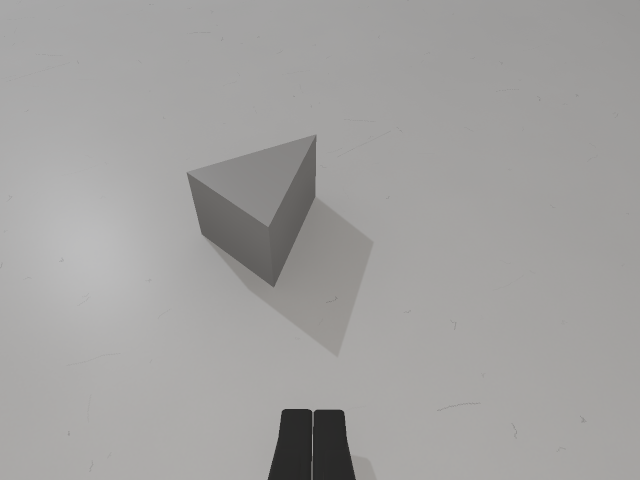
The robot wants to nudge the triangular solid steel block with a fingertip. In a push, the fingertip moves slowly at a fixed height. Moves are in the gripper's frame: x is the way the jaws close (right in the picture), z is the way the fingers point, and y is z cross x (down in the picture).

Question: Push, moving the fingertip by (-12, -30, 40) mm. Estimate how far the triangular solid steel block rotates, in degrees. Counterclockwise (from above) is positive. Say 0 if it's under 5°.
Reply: 0

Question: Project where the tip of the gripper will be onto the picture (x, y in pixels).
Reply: (276, 259)

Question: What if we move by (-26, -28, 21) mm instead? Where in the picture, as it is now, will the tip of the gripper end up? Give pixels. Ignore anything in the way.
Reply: (214, 283)

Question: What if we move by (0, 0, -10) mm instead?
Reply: (312, 454)
